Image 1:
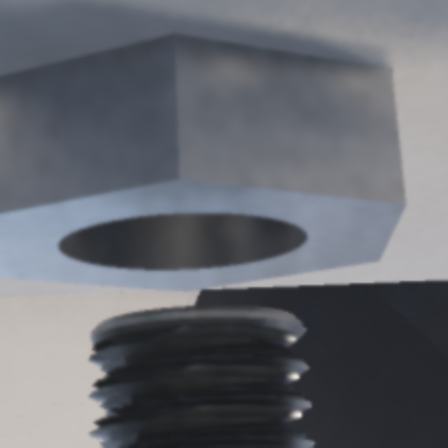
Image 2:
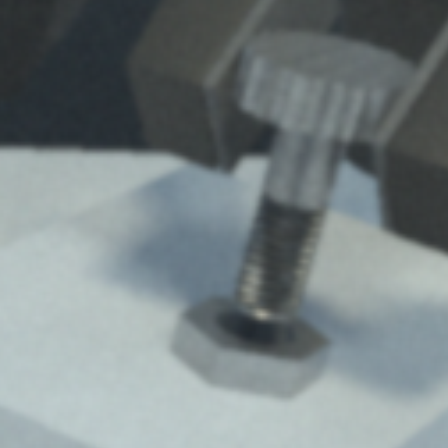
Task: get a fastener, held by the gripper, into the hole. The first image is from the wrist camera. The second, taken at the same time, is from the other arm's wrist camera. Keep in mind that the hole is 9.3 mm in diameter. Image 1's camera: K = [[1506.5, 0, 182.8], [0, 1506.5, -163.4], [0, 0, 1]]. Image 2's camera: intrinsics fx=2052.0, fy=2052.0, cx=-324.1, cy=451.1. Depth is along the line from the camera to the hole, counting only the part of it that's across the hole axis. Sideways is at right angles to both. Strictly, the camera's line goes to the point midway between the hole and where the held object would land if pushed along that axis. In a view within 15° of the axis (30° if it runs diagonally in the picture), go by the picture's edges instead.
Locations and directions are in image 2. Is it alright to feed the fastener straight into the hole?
Yes. It's lined up and straight, so guide it straight in.
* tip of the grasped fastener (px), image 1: (196,324)
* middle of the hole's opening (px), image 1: (183,243)
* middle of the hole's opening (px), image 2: (255,327)
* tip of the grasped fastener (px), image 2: (264,306)
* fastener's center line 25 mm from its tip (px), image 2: (321,101)
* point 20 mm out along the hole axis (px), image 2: (299,167)
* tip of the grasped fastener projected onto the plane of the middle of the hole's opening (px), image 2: (258,328)
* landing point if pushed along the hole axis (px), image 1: (193,243)
